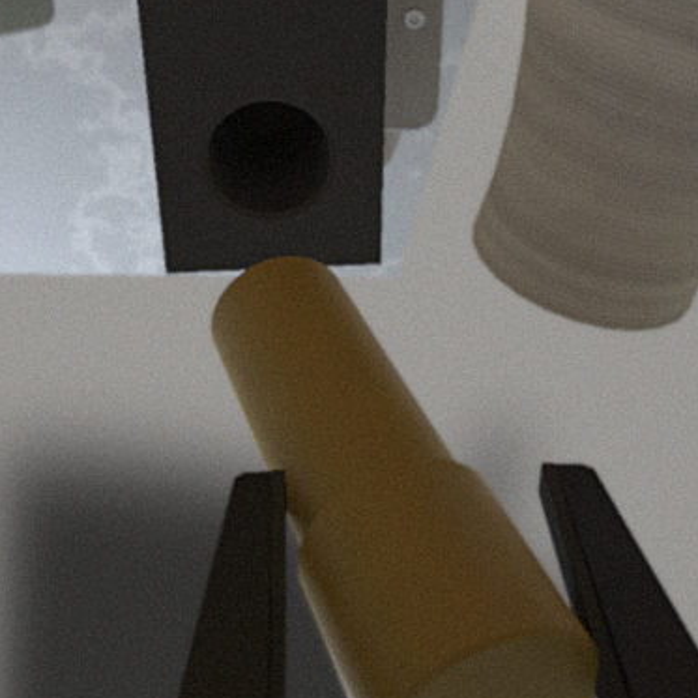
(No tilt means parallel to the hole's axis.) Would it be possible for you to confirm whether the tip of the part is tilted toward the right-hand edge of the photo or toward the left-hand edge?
It is tilted toward the left-hand edge.

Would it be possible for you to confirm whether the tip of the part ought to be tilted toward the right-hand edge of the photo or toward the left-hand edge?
It ought to be tilted toward the right-hand edge.

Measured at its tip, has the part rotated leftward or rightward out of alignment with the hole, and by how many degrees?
Leftward, 15°

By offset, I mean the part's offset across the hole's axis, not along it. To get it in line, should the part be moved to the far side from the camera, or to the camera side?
To the camera side, 7.1 mm.

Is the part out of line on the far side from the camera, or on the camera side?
On the far side from the camera, 7.1 mm.
